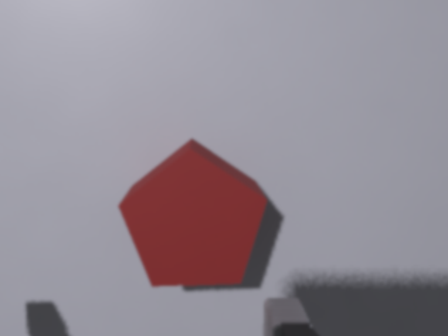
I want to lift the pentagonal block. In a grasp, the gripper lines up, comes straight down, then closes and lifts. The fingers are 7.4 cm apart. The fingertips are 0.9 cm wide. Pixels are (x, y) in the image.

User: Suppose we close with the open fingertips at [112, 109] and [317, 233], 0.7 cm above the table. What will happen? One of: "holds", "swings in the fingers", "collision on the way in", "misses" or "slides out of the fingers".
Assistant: holds
